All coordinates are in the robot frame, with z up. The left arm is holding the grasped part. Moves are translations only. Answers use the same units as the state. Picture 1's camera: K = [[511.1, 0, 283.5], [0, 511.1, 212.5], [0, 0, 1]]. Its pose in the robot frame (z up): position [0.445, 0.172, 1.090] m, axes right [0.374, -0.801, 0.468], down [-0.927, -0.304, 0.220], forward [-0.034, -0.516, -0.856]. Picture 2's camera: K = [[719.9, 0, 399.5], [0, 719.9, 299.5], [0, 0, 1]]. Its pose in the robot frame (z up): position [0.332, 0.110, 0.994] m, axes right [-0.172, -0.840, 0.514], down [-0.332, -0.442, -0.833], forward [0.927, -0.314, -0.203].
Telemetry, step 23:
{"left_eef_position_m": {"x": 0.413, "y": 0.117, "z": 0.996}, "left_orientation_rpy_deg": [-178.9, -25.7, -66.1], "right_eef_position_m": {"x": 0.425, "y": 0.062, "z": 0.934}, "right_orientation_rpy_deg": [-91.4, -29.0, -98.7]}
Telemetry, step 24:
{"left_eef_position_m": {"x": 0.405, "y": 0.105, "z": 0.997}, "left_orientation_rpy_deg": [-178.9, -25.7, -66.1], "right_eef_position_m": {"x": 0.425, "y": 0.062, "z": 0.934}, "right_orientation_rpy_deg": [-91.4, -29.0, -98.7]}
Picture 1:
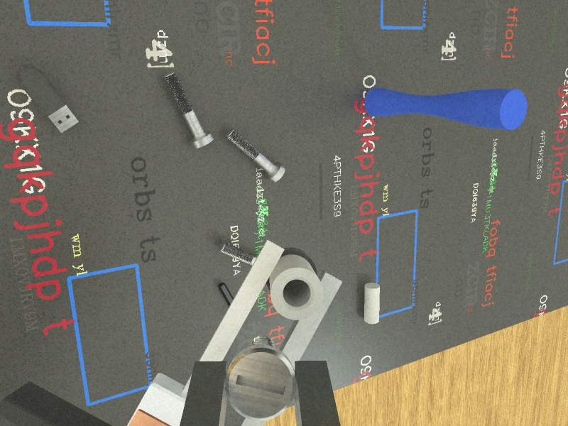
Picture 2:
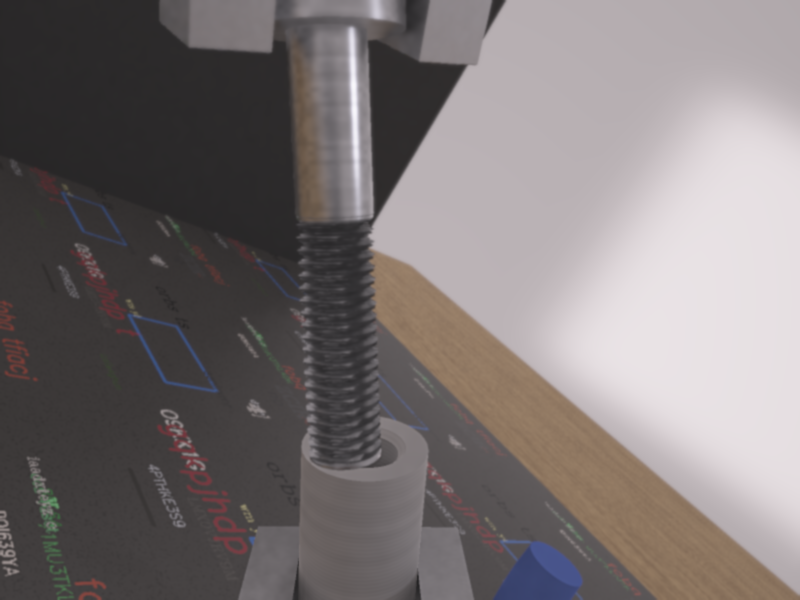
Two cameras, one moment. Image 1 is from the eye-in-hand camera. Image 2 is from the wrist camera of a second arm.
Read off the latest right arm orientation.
[-91.4, -29.0, -98.7]
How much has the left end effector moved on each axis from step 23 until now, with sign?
{"x": -0.008, "y": -0.012, "z": 0.001}
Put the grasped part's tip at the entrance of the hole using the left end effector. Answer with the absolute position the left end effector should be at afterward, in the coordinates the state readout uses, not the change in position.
{"x": 0.423, "y": 0.096, "z": 0.991}
